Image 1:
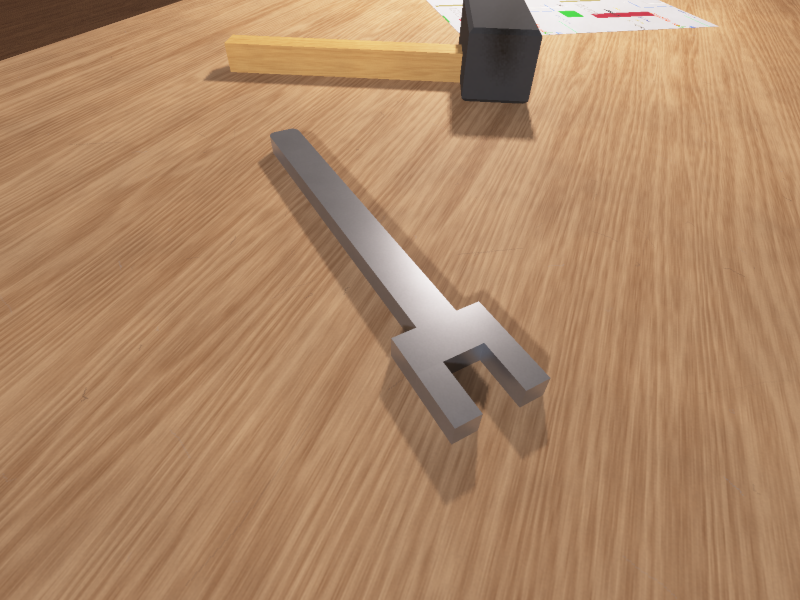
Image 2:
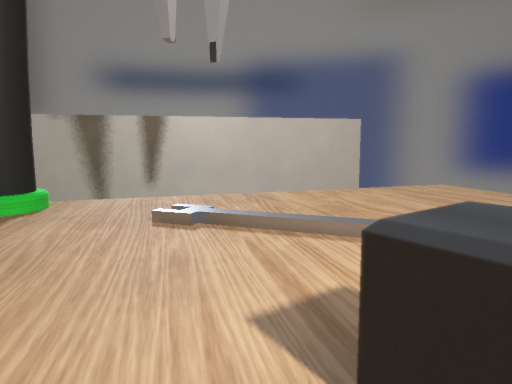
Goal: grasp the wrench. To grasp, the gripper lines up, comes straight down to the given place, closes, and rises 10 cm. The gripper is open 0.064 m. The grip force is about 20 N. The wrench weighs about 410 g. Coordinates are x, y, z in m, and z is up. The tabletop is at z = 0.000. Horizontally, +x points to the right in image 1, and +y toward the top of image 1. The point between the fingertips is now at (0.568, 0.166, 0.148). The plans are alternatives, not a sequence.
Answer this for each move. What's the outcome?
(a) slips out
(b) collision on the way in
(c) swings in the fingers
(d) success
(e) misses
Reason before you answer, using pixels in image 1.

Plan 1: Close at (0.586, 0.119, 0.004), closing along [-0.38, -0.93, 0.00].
Open fingertips: (495, 495) and (534, 345)
Their height above the table: 0.004 m
Way in: clear.
The fingers overlap it by 0.007 m from their tips.
They meet a corner or a slope.
That's too steep for friction to hold.
Answer: a

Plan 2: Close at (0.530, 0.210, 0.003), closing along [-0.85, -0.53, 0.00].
Open fingertips: (310, 269) and (425, 227)
Their height above the table: 0.003 m
Way in: clear.
The fingers overlap it by 0.008 m from their tips.
Width at the pads: 0.018 m
Once gripped, the pads press on it head-on.
Weight: about 410 g
Center of mass: (370, 246), 0.002 m horizontally from the middle of where it's gripped
The pads can hold that.
Answer: d
